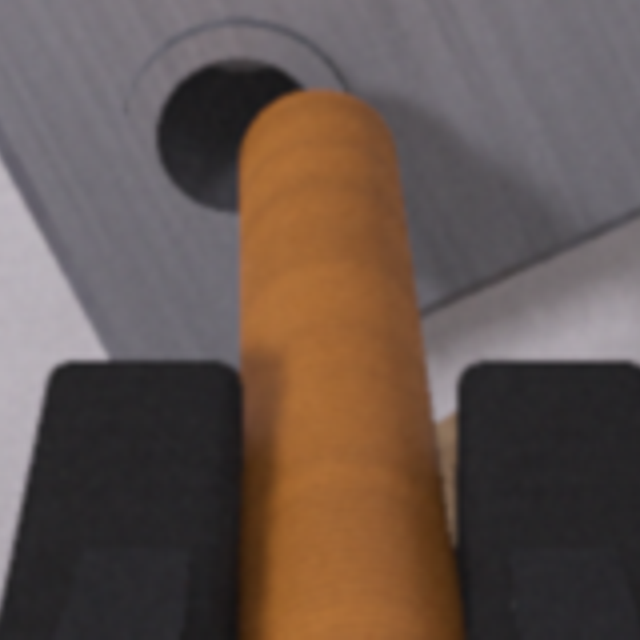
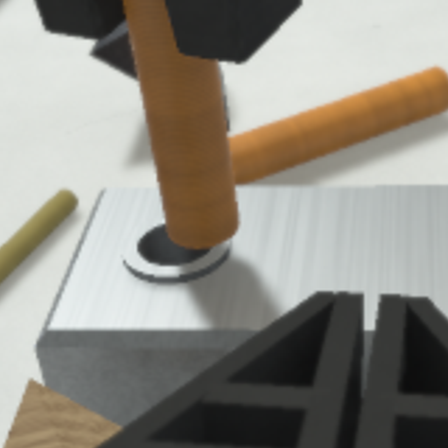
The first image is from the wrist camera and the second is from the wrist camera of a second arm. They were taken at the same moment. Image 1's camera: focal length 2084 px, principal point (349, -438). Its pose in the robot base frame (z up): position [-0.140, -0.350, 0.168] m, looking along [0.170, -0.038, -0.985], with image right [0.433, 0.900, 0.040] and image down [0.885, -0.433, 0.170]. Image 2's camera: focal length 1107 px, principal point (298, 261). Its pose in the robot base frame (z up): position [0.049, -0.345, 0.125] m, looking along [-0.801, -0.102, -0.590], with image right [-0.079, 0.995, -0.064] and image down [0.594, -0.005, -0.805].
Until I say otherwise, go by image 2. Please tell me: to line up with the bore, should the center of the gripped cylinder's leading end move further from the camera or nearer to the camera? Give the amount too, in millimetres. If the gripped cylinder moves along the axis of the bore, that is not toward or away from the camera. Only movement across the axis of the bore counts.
3.3 mm further

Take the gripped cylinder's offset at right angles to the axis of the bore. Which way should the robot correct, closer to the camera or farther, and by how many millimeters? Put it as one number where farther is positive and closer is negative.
+3.3 mm

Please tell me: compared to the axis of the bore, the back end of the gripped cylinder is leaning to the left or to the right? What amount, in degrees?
1° left

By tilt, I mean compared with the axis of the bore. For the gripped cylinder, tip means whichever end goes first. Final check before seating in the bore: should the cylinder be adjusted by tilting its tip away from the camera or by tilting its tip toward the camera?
It should be adjusted by tilting its tip 2° toward the camera.

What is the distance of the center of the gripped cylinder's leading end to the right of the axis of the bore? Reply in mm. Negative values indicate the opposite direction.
4.4

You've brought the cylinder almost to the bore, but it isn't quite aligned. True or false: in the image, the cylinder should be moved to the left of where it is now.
True
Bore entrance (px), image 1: (238, 136)
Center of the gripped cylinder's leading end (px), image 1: (319, 161)
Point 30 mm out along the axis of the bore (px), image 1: (231, 374)
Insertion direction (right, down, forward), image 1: [-0.04, -0.17, 0.98]
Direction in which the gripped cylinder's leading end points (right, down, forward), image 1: [-0.05, -0.21, 0.98]
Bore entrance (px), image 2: (175, 243)
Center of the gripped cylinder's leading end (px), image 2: (203, 225)
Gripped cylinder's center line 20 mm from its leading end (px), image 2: (183, 105)
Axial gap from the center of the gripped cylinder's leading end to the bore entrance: 4.6 mm
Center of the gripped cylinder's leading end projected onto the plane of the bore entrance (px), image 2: (207, 251)
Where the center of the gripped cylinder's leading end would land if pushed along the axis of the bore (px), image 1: (317, 132)
